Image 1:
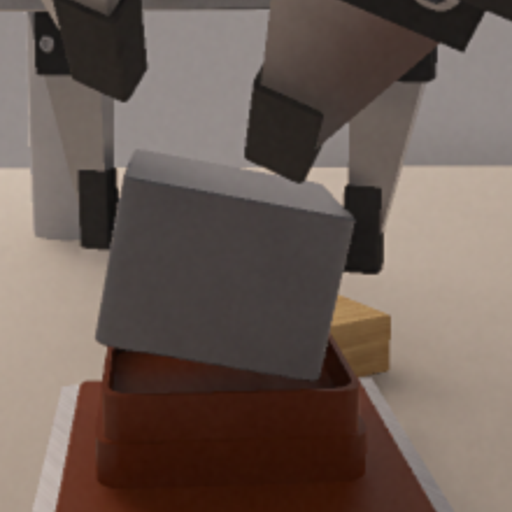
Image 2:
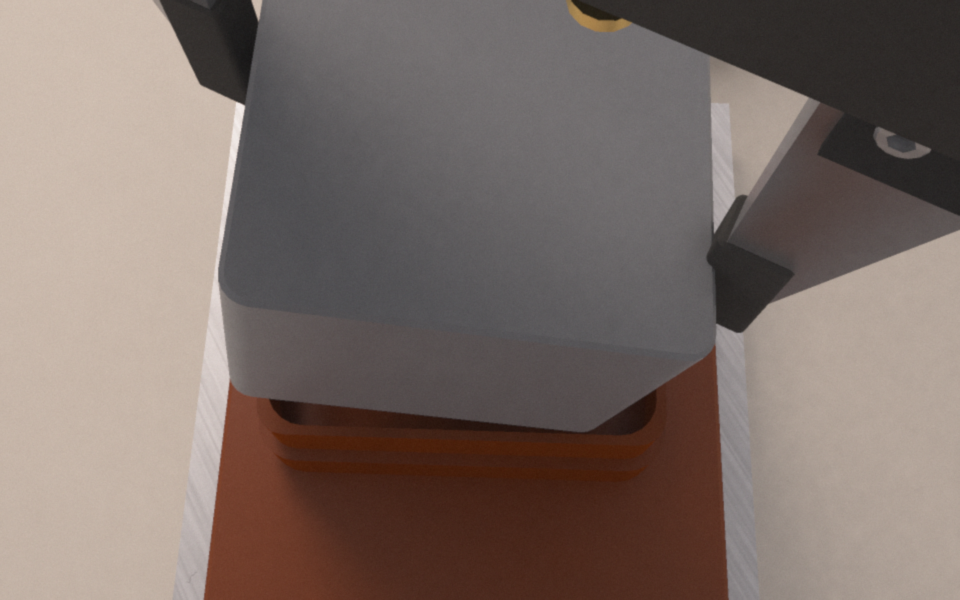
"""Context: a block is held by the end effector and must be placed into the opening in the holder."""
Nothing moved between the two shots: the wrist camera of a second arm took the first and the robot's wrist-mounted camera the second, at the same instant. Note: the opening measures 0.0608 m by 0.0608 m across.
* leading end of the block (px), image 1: (204, 329)
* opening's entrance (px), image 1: (223, 348)
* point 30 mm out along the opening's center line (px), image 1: (223, 242)
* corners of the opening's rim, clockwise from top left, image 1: (116, 317), (314, 313), (356, 387), (107, 394)
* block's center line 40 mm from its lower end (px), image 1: (233, 186)
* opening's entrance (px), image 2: (467, 247)
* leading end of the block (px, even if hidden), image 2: (434, 241)
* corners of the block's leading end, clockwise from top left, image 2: (281, 63), (603, 117), (597, 430), (230, 391)
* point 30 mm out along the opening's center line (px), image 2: (467, 163)
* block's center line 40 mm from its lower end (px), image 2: (489, 114)
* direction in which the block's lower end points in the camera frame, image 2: [-0.21, 0.33, 0.92]
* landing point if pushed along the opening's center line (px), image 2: (435, 256)
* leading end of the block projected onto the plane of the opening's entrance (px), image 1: (204, 351)
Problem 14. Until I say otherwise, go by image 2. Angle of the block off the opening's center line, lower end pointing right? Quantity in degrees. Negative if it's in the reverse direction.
-11
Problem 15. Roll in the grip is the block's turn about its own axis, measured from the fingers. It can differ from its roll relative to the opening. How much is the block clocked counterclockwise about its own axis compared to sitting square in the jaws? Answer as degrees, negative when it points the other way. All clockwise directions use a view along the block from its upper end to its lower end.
23
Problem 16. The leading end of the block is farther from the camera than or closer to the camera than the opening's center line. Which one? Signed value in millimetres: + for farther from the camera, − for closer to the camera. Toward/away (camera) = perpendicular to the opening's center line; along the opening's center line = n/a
-1.3
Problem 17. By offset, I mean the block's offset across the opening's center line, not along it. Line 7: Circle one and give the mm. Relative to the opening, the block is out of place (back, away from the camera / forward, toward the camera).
Forward, toward the camera, 1.3 mm
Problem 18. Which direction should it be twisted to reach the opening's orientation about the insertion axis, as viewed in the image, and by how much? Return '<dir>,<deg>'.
counterclockwise,2
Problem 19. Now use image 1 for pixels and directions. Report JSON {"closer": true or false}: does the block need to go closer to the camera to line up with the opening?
{"closer": false}
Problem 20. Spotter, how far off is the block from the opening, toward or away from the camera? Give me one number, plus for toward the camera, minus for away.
+2.0 mm
